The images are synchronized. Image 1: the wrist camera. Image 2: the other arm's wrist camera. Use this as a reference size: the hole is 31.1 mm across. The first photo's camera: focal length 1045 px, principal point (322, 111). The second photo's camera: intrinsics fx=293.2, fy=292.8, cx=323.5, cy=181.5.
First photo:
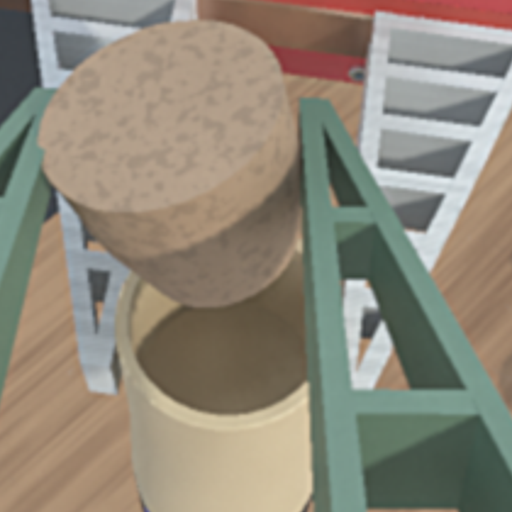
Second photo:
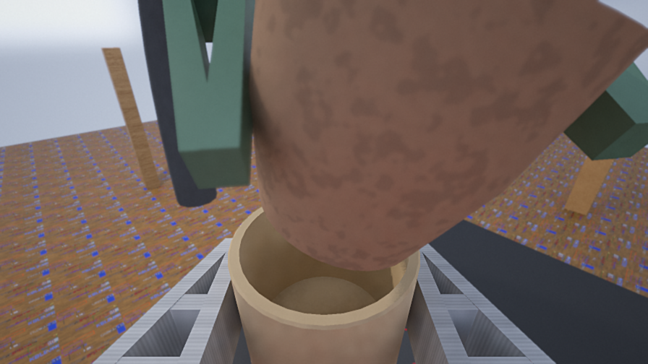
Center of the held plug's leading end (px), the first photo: (220, 236)
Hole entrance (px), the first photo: (230, 316)
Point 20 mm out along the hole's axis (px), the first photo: (231, 256)
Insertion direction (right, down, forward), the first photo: [-0.08, 0.57, 0.82]
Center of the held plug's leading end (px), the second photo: (341, 200)
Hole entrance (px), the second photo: (324, 239)
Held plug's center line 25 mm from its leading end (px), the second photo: (425, 13)
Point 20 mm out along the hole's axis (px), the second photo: (324, 141)
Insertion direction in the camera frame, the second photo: [0.00, 0.85, 0.52]
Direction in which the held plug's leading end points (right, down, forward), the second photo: [-0.29, 0.76, 0.58]
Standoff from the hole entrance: 13.4 mm
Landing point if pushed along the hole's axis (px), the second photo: (338, 265)
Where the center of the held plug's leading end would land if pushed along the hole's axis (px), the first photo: (220, 277)

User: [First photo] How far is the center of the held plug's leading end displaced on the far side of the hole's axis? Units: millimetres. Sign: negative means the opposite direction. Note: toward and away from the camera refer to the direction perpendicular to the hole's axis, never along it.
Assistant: 6.5

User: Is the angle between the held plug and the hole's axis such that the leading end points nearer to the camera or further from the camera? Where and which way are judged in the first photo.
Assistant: Nearer

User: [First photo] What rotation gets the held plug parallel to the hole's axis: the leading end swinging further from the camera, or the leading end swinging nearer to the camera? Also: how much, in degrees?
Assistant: Further, 8°

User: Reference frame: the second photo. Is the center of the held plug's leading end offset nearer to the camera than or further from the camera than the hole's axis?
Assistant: Nearer

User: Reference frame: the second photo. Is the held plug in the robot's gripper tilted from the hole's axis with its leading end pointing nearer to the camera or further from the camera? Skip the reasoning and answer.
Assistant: Further

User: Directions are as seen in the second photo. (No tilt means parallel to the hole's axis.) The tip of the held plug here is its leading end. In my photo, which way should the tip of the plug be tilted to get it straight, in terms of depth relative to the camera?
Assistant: Toward the camera
